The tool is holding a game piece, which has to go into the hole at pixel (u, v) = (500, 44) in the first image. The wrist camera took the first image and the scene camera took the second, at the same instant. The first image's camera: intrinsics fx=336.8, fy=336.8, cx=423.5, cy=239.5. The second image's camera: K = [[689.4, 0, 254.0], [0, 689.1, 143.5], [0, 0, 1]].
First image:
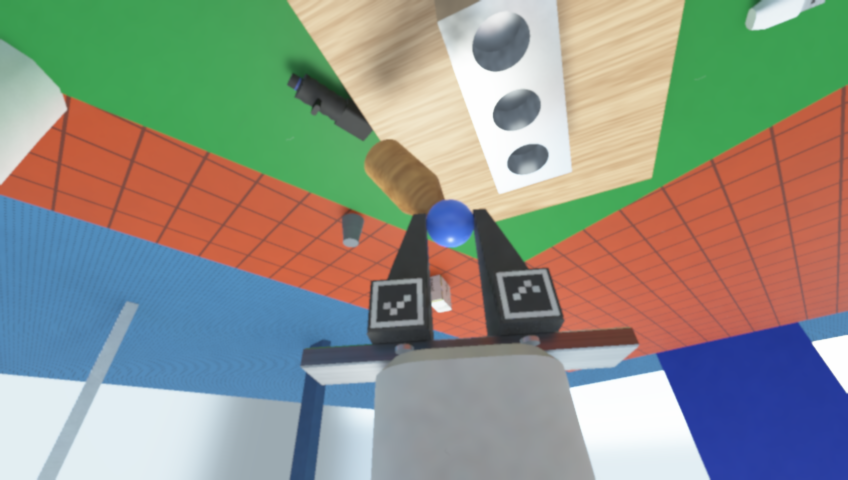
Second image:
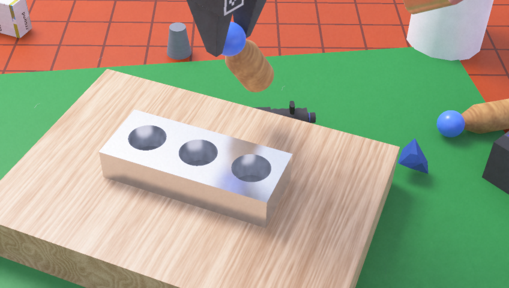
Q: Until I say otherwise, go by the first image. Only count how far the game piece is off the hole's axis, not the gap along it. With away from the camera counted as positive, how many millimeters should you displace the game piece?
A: -40.0 mm

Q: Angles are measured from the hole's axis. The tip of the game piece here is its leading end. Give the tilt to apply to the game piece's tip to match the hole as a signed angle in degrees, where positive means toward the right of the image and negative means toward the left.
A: +34°

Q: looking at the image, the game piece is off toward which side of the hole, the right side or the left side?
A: the left side
